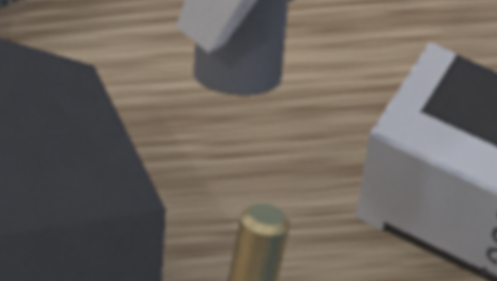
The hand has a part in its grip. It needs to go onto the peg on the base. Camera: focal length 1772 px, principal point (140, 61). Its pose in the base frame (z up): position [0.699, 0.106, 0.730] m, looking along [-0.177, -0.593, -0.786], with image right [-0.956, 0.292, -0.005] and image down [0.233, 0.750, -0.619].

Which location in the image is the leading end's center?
(237, 78)

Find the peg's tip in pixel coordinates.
(266, 214)

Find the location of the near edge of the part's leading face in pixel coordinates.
(232, 96)

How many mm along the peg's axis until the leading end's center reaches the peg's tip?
15.7 mm

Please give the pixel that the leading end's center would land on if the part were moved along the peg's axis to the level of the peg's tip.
(215, 187)

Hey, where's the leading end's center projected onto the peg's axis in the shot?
(290, 104)

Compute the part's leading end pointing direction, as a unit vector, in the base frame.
[0.19, 0.45, -0.87]

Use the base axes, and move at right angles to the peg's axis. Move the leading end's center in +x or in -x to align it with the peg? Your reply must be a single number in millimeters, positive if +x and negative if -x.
-4.4

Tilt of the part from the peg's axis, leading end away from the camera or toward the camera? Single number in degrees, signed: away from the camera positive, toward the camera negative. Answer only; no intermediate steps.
-7

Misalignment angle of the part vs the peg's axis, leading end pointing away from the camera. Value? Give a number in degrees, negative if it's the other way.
-7

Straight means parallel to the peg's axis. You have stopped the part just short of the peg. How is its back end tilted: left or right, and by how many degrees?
Left, 6°

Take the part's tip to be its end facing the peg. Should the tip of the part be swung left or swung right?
It should be swung left.

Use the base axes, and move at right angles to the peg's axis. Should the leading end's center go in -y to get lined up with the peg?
no

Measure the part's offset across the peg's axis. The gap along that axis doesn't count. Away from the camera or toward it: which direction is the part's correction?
Toward the camera.
